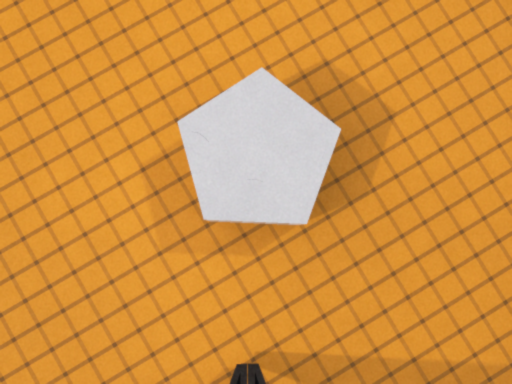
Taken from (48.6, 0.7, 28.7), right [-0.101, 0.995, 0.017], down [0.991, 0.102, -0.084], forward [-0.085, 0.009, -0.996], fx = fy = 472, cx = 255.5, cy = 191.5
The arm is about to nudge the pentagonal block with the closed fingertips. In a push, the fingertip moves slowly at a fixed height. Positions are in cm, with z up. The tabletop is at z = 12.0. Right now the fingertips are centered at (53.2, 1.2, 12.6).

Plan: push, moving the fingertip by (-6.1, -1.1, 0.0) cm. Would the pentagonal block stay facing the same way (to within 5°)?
No.

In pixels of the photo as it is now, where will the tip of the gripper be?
(234, 182)
